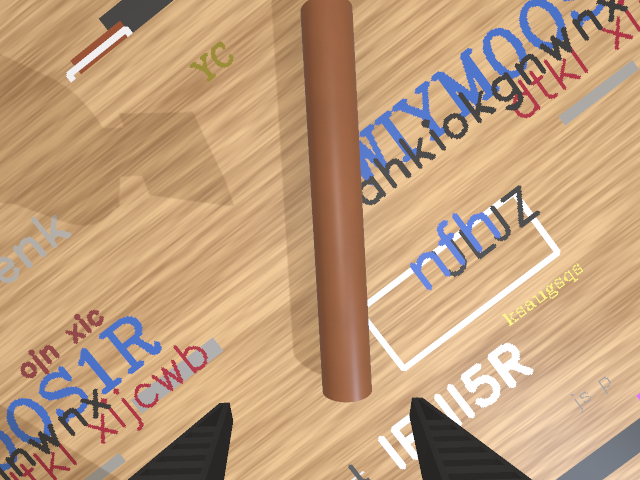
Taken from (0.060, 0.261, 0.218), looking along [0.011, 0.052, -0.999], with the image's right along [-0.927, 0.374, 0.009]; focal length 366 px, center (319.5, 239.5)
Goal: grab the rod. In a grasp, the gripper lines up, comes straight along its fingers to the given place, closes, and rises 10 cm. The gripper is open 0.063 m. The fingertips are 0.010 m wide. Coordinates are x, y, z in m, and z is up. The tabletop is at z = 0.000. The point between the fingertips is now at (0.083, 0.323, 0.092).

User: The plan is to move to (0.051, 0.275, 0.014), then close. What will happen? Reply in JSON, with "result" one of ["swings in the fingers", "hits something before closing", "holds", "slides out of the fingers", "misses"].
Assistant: {"result": "holds"}
